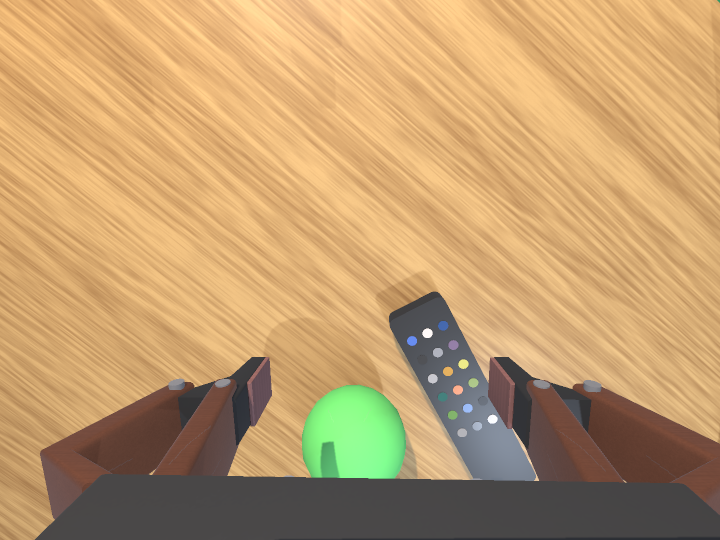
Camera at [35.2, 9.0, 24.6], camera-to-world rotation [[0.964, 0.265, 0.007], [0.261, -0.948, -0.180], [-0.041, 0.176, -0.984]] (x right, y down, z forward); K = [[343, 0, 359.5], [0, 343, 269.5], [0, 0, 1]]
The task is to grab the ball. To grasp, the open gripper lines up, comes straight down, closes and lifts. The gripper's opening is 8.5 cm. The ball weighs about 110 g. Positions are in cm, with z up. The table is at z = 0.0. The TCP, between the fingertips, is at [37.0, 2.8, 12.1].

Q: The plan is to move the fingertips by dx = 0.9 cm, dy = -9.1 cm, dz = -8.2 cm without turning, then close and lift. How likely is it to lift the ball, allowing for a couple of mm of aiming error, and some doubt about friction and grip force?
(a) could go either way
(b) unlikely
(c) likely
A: c

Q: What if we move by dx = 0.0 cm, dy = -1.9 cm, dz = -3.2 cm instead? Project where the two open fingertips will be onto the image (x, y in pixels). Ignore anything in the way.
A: [281, 379] and [453, 380]

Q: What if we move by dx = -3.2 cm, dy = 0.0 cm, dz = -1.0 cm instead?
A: [205, 346] and [406, 346]
